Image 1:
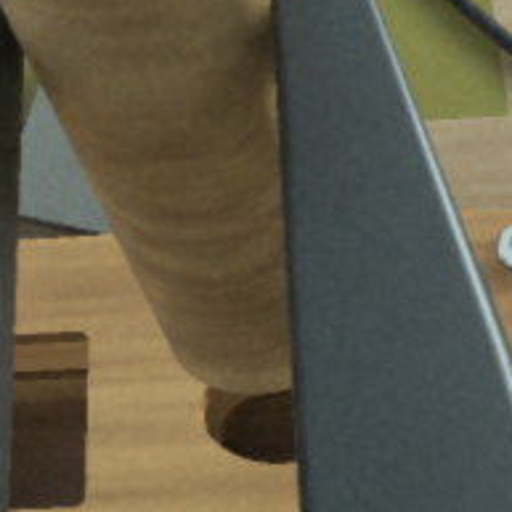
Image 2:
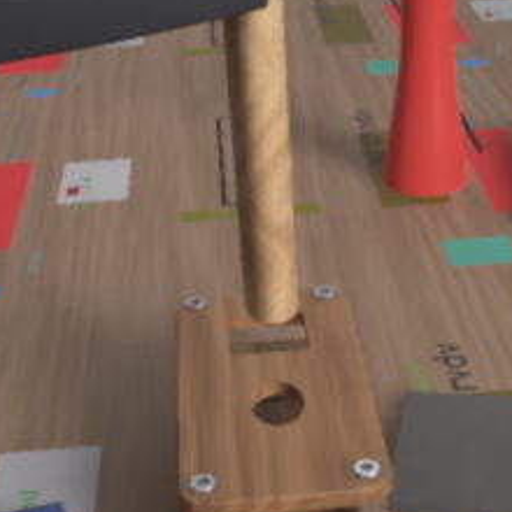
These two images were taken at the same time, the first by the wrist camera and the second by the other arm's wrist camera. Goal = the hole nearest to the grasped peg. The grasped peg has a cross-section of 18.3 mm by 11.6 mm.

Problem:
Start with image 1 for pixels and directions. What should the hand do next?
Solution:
It's lined up and straight, so push it straight in.
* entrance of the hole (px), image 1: x=280, y=406
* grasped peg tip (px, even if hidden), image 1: x=256, y=337
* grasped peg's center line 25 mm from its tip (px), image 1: x=227, y=251
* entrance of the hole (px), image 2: x=277, y=402
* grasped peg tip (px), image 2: x=271, y=305
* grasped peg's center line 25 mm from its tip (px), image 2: x=264, y=200
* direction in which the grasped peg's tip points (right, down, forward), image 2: [0.05, 0.84, 0.53]
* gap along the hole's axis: 25.4 mm
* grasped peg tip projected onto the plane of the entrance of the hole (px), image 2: x=277, y=402
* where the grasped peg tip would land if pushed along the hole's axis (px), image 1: x=280, y=405
